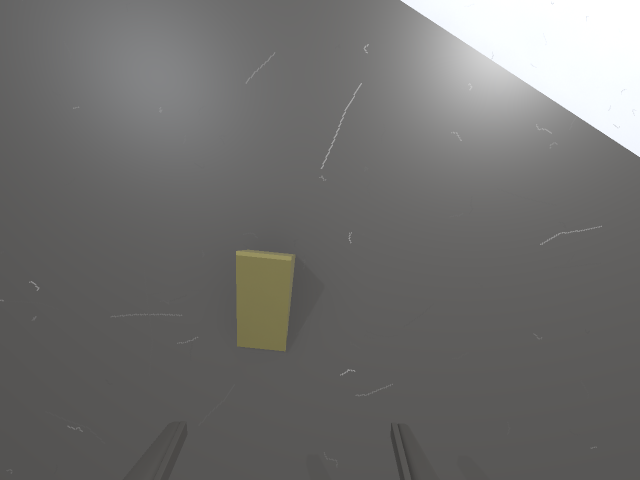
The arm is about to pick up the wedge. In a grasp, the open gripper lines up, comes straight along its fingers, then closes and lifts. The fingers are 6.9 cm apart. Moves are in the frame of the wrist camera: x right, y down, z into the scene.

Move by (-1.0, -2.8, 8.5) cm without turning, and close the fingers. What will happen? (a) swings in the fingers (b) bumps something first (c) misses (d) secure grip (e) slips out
d

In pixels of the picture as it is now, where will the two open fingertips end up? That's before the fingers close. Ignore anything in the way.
(215, 306) and (345, 307)

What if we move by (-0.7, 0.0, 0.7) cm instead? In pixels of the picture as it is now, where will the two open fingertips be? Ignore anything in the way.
(172, 419) and (367, 421)

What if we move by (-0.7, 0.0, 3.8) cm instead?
(196, 390) and (359, 391)
